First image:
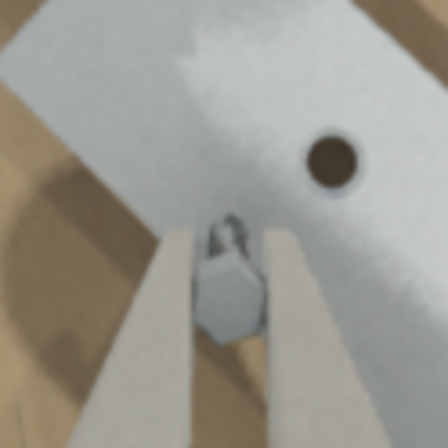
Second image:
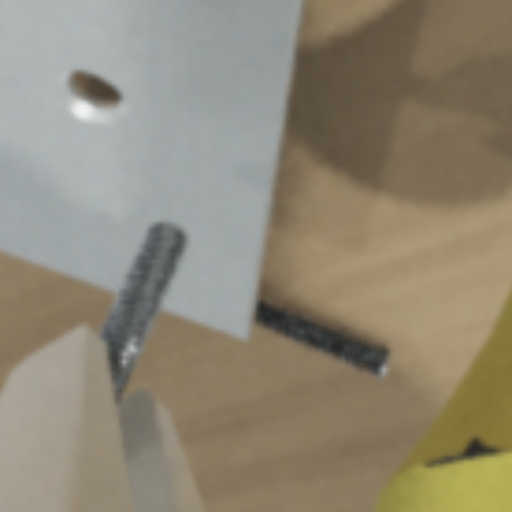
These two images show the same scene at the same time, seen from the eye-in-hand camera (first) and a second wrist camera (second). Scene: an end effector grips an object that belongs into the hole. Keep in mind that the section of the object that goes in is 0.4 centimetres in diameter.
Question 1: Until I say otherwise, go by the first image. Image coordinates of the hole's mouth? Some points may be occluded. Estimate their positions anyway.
(332, 163)
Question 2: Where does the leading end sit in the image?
(228, 233)
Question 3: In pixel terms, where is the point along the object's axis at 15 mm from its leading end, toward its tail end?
(228, 272)
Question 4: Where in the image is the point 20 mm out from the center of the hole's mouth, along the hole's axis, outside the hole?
(334, 187)
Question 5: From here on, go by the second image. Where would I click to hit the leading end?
(169, 234)
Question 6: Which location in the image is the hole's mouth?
(90, 97)
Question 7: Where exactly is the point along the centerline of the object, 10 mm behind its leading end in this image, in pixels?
(130, 320)
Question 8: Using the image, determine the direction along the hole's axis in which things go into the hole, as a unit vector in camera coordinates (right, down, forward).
[0.38, -0.71, 0.59]
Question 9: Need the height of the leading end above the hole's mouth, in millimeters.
9
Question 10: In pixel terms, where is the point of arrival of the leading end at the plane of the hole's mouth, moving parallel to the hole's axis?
(203, 159)
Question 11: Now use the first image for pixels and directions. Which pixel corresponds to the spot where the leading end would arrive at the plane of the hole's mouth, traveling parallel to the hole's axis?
(233, 220)
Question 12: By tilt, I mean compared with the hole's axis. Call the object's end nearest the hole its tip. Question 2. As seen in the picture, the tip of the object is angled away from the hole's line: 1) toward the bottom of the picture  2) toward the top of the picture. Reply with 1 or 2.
2
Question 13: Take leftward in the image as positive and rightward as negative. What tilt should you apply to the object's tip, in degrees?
-3°
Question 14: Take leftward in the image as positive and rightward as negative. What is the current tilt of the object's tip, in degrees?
3°
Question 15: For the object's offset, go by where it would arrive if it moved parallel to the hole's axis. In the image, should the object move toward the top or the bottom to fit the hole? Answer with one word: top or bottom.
top
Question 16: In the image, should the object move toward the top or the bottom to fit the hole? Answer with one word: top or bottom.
top
